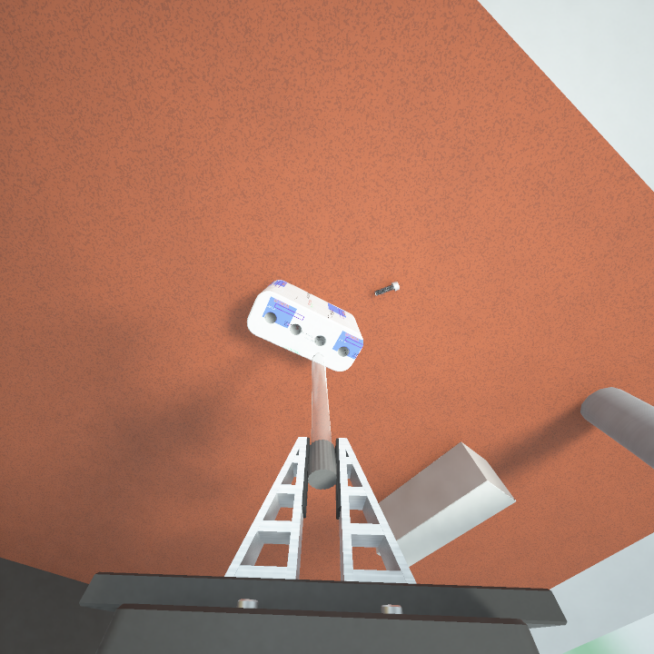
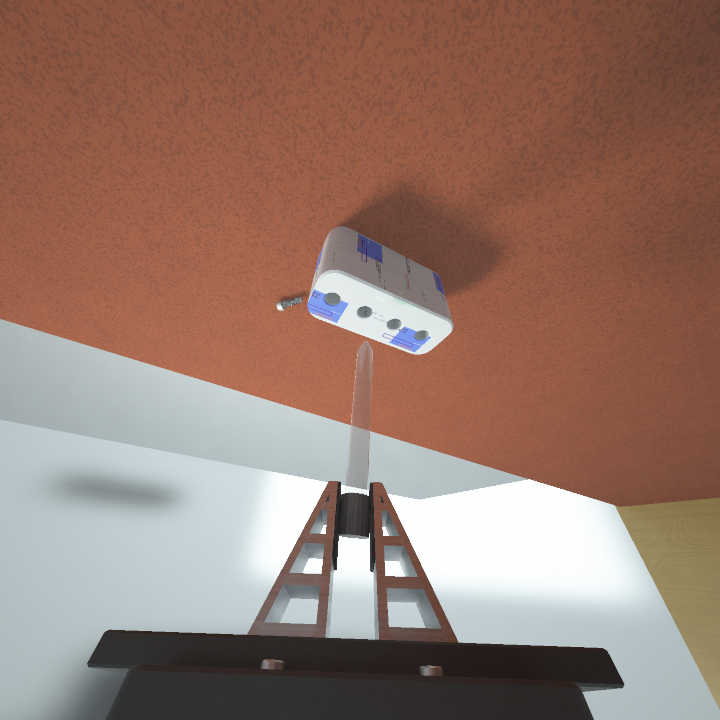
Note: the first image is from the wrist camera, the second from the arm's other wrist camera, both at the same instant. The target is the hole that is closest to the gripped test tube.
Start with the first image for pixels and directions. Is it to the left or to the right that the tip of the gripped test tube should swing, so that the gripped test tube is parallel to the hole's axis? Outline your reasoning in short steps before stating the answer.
Tip at (318, 353)
50 mm back along its center line: (319, 396)
If it were straight, that would be at (316, 394)
The difference has a component of 3.0 px to the right
At about 1.74 px/mm, that's 3.0 / 1.74 = 1.7 mm
Its back end leans asin(1.7 / 50) = 2° that way, so its tip points to the left
=> Right
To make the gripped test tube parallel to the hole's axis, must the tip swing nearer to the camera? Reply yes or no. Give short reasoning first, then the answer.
Tip at (318, 353)
50 mm back along its center line: (319, 396)
If it were straight, that would be at (316, 394)
The difference has a component of 2.0 px further from the camera
At about 1.45 px/mm, that's 2.0 / 1.45 = 1.4 mm
Its back end leans asin(1.4 / 50) = 2° that way, so its tip points nearer to the camera
=> No
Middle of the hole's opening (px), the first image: (319, 341)
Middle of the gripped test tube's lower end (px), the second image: (365, 341)
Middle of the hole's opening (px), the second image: (364, 312)
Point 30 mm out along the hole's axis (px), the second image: (364, 346)
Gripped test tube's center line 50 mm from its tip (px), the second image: (361, 416)
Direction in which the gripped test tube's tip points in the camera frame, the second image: [0.08, -0.76, 0.64]
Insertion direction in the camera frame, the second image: [0.04, -0.78, 0.62]
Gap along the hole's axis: 25.2 mm
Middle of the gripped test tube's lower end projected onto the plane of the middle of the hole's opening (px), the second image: (366, 313)
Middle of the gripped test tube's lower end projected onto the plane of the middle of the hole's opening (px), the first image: (318, 340)
